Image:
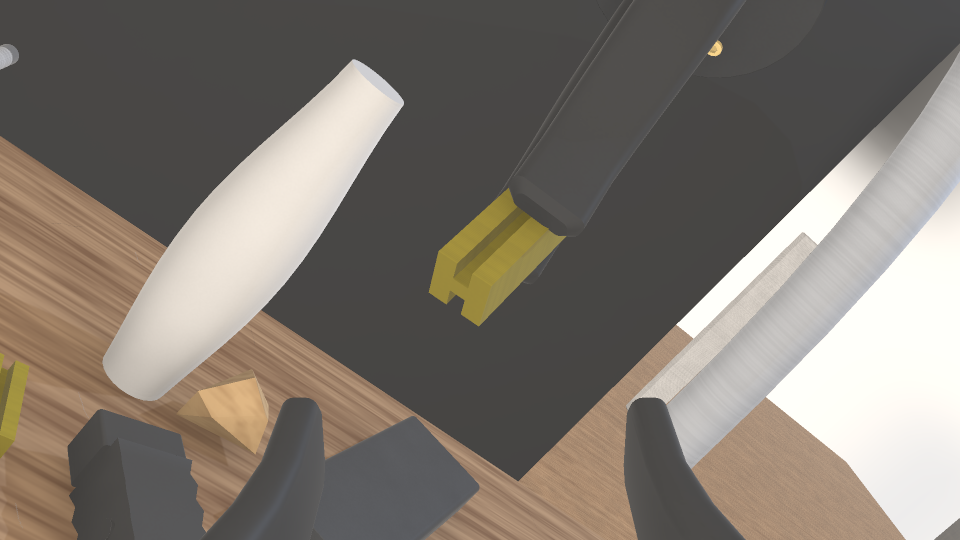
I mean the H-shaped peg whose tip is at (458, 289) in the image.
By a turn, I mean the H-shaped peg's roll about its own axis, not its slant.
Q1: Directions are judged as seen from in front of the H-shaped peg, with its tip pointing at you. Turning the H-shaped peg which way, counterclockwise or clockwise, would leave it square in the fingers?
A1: clockwise
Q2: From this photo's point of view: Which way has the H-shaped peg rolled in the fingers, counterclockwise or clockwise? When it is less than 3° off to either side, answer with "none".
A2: counterclockwise
